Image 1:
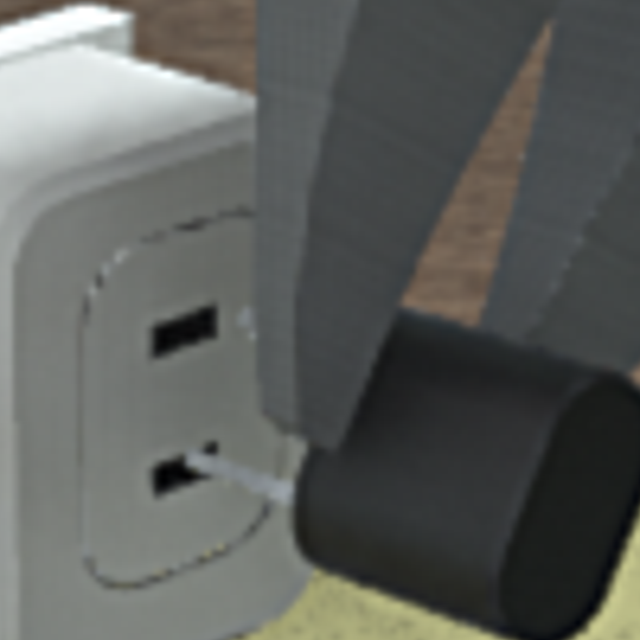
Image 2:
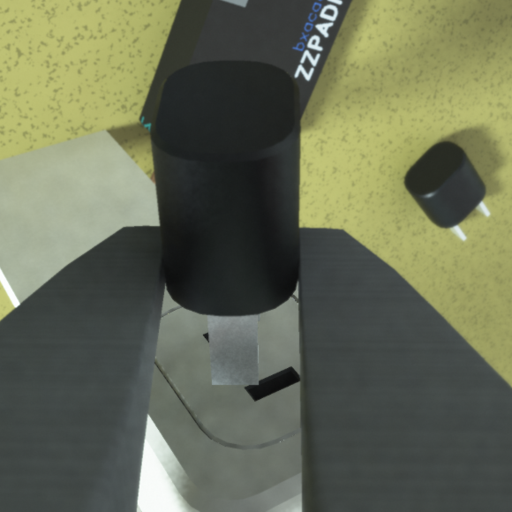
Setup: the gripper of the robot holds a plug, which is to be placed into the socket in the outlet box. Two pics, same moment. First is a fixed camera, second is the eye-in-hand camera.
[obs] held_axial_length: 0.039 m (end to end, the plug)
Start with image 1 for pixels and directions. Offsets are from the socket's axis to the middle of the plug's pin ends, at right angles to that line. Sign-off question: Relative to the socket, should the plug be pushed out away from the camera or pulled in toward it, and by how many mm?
In toward the camera, 2 mm
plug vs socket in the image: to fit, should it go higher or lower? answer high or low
low
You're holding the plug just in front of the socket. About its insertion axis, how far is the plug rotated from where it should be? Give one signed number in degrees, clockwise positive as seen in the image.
+31°
